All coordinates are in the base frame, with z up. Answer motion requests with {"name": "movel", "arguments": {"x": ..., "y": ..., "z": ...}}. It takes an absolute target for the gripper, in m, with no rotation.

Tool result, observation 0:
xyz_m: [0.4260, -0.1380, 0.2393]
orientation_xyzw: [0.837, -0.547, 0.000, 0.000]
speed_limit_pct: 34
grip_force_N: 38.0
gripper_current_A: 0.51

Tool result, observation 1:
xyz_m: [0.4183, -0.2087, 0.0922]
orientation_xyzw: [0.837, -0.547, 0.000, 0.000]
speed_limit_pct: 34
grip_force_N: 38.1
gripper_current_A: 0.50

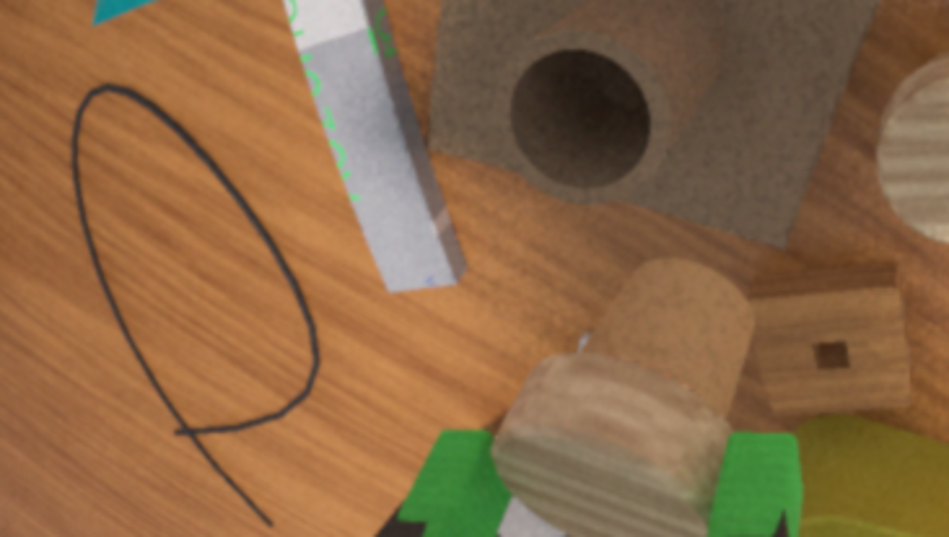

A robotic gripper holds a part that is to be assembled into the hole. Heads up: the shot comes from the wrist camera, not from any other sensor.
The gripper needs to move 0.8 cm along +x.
{"name": "movel", "arguments": {"x": 0.4263, "y": -0.2087, "z": 0.0922}}
